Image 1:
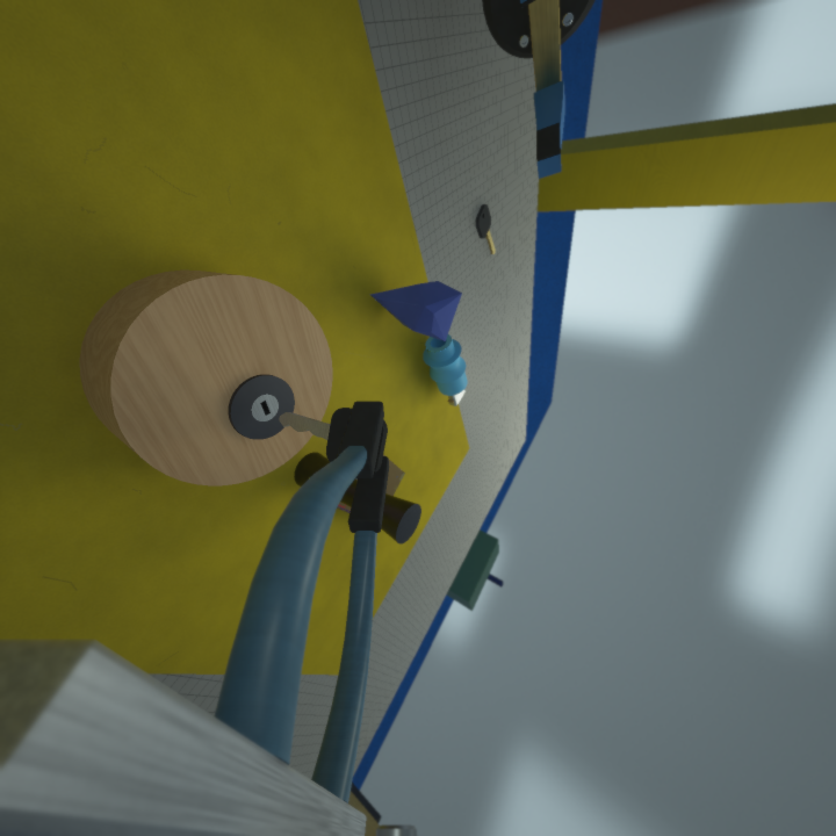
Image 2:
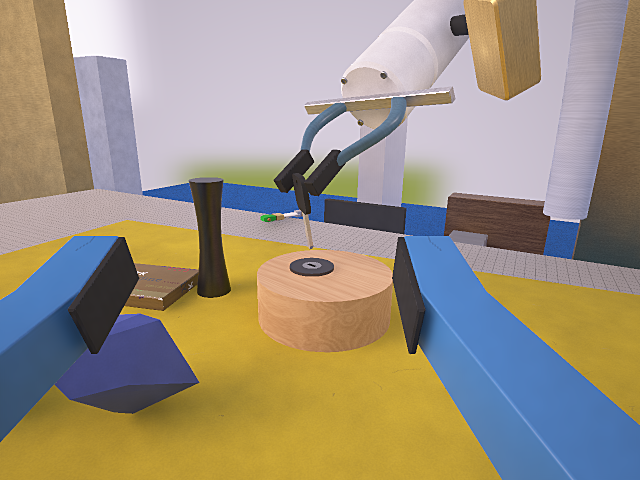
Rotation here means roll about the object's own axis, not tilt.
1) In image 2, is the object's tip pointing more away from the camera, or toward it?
Away
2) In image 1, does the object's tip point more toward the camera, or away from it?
Away
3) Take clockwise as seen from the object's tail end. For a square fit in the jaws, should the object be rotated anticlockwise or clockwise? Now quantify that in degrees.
30 degrees anticlockwise
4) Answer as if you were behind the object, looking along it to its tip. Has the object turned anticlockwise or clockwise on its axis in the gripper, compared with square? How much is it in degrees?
30 degrees clockwise
